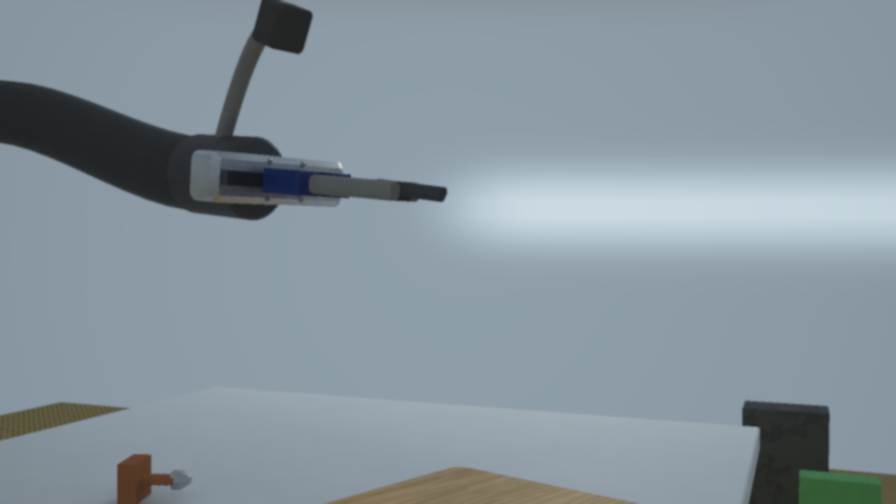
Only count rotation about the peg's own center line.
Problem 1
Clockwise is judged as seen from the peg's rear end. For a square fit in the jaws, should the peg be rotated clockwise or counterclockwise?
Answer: clockwise

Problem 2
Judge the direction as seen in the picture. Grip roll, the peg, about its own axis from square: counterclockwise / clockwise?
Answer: clockwise

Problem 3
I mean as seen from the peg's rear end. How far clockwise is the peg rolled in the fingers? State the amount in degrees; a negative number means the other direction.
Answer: -29

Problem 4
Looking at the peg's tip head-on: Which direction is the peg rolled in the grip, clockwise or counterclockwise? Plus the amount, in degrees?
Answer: 29° clockwise
